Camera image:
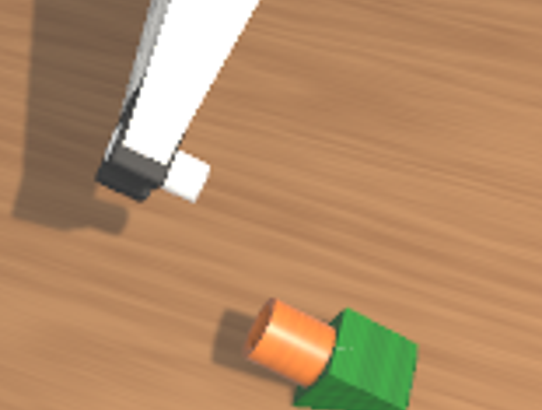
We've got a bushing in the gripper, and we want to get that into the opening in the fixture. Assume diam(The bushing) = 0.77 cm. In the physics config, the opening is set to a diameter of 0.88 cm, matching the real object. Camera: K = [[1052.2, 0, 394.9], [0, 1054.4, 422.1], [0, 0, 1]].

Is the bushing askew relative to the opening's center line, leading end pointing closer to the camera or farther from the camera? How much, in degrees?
12° closer

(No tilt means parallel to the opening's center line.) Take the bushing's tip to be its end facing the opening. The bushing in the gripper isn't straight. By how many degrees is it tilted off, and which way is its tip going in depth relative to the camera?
12°, tip toward the camera

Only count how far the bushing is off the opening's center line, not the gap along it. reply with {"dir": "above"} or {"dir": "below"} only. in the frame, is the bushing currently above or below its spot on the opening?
{"dir": "above"}

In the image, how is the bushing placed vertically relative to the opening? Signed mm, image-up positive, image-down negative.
+19.2 mm

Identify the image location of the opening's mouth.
(258, 327)

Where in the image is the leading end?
(201, 184)

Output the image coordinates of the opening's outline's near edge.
(263, 330)

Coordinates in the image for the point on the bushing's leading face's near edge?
(200, 182)

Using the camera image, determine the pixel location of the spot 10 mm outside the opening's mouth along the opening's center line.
(212, 304)

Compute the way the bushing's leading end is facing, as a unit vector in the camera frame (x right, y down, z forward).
[0.89, 0.42, 0.17]

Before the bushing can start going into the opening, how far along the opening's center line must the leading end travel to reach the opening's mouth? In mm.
21.3 mm

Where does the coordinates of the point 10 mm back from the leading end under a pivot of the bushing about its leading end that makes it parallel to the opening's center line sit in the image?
(153, 157)

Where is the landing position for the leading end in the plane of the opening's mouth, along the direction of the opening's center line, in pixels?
(299, 237)
